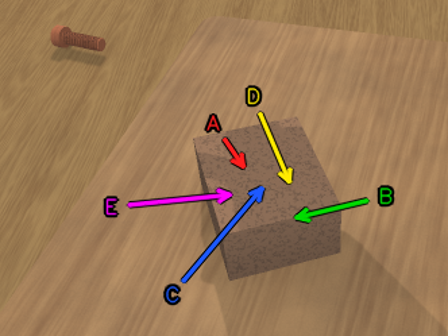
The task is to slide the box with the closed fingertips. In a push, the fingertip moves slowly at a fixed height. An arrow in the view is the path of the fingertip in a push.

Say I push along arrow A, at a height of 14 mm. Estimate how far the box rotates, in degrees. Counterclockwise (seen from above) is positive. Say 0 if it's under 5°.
0

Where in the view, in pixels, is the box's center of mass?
(265, 194)

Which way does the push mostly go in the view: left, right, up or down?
down
